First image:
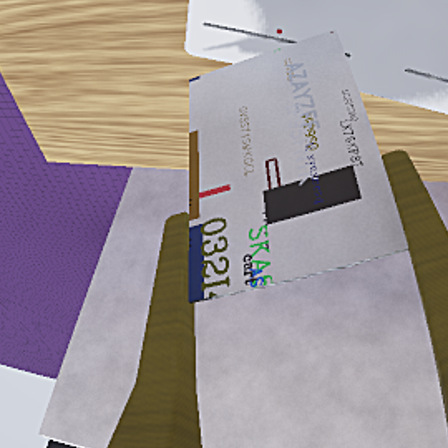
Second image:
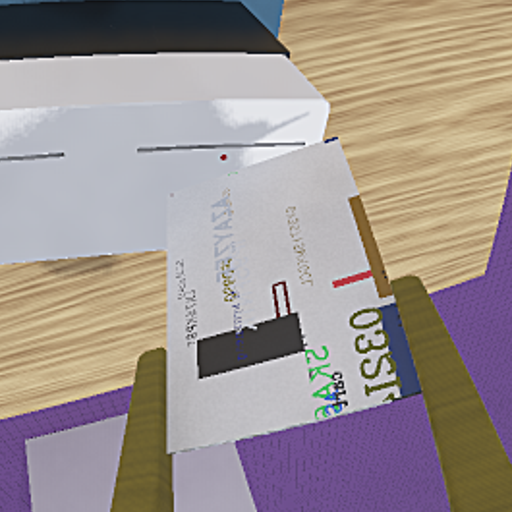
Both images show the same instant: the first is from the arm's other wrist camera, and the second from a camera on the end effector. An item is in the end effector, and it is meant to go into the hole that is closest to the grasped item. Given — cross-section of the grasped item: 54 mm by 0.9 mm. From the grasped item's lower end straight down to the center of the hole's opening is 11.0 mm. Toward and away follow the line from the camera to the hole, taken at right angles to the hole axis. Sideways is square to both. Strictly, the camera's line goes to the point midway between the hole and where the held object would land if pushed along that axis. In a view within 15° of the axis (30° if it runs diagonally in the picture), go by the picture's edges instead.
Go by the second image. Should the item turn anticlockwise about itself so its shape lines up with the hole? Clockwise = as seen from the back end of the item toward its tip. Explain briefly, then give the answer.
Across its tip, its midline runs from [171, 193] to [333, 138]
Matched to the hole, that would run from [164, 159] to [333, 173]
So it's rolled about 30° anticlockwise
So: No

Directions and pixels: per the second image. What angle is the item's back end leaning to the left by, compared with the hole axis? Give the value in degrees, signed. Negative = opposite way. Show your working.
Tip at [250, 166]
50 mm back along its center line: [272, 293]
If it were straight, that would be at [316, 283]
The difference has a component of 43.8 px to the left
At about 4.21 px/mm, that's 43.8 / 4.21 = 10.4 mm
Its back end leans asin(10.4 / 50) = 12° that way, so its tip points to the right
So: 12

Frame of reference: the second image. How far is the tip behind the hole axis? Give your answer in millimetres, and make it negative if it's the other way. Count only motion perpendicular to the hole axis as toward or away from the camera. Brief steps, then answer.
The second image: tip at [250, 166], hole at [225, 146]
The first image: tip at [261, 54], hole at [277, 39]
Let g be the gap along the axis, d the offset away from the second image's camera, and s the offset to the right in the second image
s ≈ 3.9 mm
In the second image it looks 8.6 mm out along the axis: 0.6 g + 0.8 d - 0.01 s = 8.6
In the first image it looks 6.1 mm out along the axis: 0.59 g - 0.71 d + 0.39 s = 6.1
Solving: g = 10.9 mm, d = 2.6 mm
So: 2.6
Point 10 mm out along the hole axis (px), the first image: [274, 56]
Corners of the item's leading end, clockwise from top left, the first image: [192, 77], [331, 30], [332, 32], [193, 79]
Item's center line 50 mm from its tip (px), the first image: [279, 163]
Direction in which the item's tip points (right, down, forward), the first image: [0.01, -0.73, 0.69]
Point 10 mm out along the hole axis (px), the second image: [235, 164]
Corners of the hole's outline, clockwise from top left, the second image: [141, 148], [302, 142], [302, 146], [140, 152]
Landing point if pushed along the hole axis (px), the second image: [239, 146]
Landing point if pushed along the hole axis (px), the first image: [264, 36]
